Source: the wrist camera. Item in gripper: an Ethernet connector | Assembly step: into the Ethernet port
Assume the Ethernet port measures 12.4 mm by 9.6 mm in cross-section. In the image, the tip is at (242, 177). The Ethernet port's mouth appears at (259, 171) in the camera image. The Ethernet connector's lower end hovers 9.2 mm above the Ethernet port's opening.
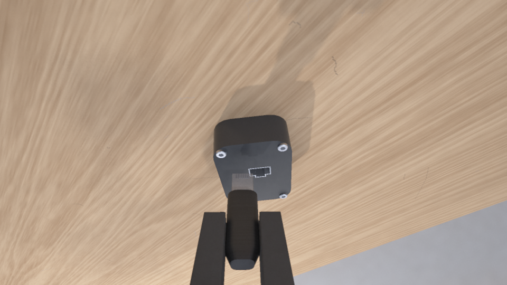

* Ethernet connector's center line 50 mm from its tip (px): (242, 259)
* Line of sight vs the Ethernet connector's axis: 45 degrees
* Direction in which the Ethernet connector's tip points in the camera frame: [-0.03, -0.61, 0.79]
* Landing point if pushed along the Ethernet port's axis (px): (241, 164)
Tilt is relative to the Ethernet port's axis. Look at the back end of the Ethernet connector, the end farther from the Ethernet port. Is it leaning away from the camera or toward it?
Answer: Toward it
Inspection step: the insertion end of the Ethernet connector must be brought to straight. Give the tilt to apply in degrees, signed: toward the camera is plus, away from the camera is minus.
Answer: 13°
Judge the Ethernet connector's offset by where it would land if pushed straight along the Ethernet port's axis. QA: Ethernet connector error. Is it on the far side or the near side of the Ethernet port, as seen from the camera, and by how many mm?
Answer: Near side, 9.2 mm
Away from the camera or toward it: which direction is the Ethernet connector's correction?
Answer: Away from the camera.
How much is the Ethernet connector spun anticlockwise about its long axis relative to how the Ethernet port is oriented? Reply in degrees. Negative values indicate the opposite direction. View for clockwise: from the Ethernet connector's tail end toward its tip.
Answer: -7
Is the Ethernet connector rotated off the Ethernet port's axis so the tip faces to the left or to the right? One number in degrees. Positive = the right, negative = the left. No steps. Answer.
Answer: 2
